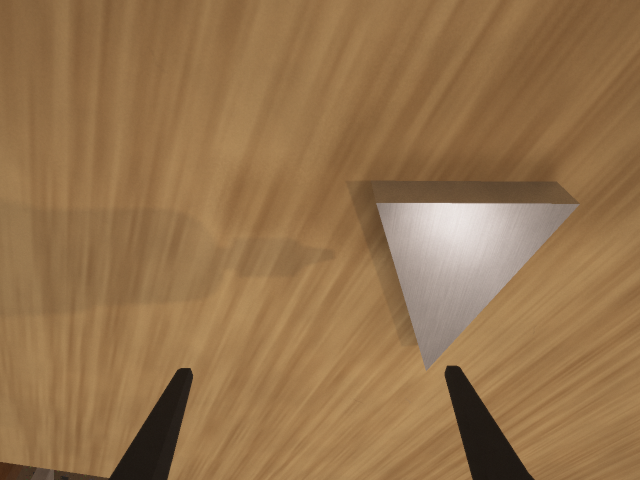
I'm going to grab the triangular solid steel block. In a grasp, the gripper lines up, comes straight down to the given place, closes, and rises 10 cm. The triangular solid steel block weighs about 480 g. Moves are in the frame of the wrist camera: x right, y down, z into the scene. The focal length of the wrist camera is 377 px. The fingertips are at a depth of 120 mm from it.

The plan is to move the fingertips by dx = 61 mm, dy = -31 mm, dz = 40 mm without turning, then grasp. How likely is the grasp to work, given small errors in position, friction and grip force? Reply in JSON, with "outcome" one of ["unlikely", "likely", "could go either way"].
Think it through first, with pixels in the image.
Open fingertips: (366, 267) and (557, 265)
Their height above the table: 11 mm
Way in: clear.
The fingers overlap it by 6 mm from their tips.
Width at the pads: 49 mm
Once gripped, the pads press on it about 20° from head-on.
Weight: about 480 g
Center of mass: (450, 261), 1 mm horizontally from the middle of where it's gripped
The pads can hold that.
Answer: {"outcome": "likely"}

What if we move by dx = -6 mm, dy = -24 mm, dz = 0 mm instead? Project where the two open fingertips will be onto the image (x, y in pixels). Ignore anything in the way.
(172, 296) and (426, 294)

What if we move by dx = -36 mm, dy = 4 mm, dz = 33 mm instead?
(132, 352) and (331, 350)

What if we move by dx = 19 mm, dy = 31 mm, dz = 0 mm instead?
(251, 469) and (504, 466)

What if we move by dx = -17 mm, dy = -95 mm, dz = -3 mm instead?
(133, 68) and (394, 66)

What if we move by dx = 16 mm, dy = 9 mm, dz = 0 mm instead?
(241, 398) and (495, 396)

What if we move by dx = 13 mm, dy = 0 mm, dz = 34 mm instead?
(251, 342) and (448, 340)

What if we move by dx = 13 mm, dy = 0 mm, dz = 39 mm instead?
(255, 339) and (446, 337)
